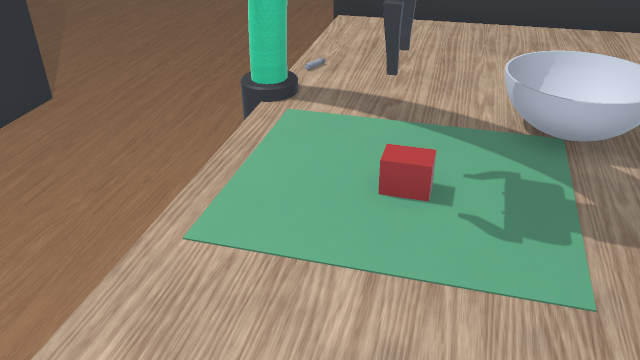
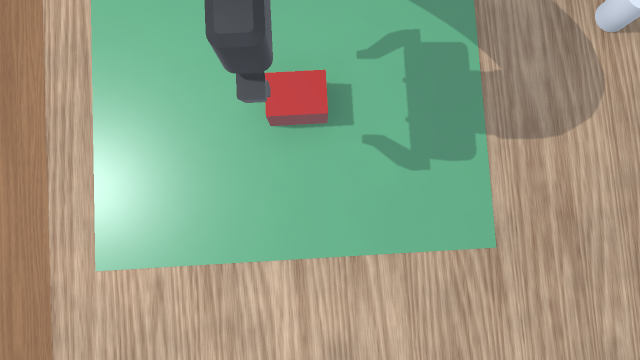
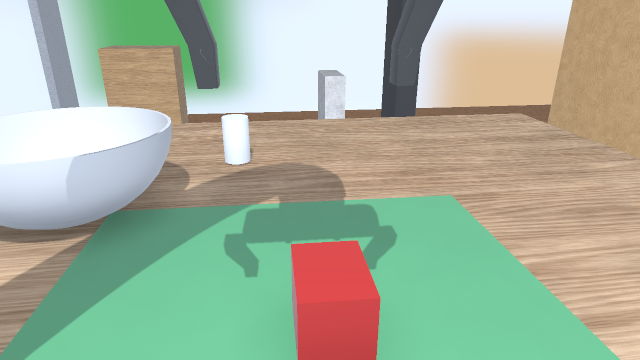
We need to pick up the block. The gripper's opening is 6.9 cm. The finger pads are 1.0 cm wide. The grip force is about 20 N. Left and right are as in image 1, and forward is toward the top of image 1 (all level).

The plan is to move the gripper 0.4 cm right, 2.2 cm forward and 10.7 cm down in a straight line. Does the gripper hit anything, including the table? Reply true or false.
true
